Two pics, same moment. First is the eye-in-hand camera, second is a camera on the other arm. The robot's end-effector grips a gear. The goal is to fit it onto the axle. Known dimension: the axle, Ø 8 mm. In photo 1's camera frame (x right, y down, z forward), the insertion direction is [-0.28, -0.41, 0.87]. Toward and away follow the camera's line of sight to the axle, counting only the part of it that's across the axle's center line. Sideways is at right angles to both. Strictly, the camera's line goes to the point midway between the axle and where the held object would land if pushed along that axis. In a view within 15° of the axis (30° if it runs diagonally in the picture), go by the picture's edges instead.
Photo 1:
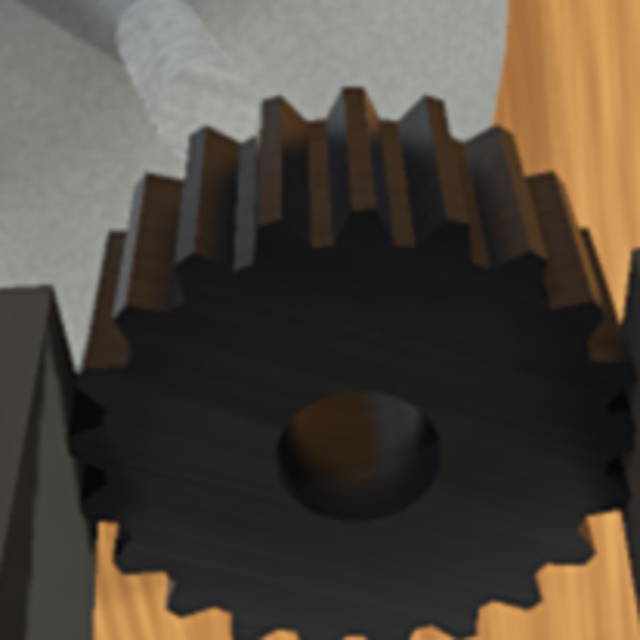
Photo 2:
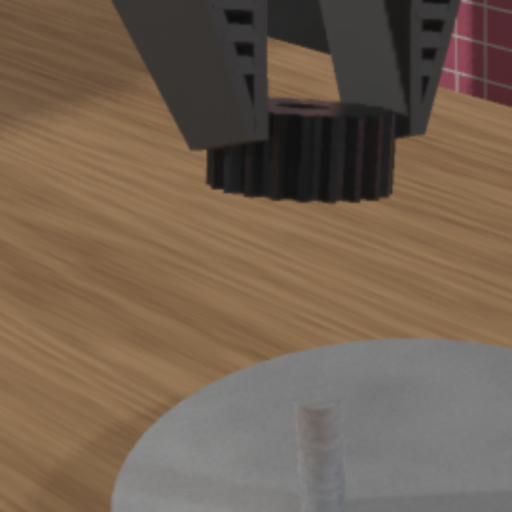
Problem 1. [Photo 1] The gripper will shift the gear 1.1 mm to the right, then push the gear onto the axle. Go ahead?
No. That move goes the wrong way. Tilt the gear's back end 16° to the right, pivoting on its leading end. Move the gear 1.1 mm to the left. Then slide it straight on.
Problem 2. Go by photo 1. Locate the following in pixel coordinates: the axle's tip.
(206, 115)
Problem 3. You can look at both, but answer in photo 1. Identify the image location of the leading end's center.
(349, 316)
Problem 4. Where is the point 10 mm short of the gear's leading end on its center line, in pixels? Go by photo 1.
(356, 425)
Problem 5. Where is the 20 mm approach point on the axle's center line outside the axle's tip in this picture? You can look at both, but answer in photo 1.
(260, 204)
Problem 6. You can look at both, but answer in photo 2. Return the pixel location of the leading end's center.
(299, 188)
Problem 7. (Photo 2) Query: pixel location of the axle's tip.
(317, 396)
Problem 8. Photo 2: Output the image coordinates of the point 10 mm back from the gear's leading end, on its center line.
(302, 123)
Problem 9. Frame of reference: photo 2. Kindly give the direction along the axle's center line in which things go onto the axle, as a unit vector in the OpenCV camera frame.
[0.00, 0.87, 0.49]
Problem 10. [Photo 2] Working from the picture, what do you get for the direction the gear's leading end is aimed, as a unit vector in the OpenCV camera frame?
[-0.07, 0.97, 0.24]
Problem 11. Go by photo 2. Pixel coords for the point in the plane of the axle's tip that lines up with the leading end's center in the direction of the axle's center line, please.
(312, 399)
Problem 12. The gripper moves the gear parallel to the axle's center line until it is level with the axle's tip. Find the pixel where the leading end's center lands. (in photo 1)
(221, 113)
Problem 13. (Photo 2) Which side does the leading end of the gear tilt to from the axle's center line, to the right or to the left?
Left
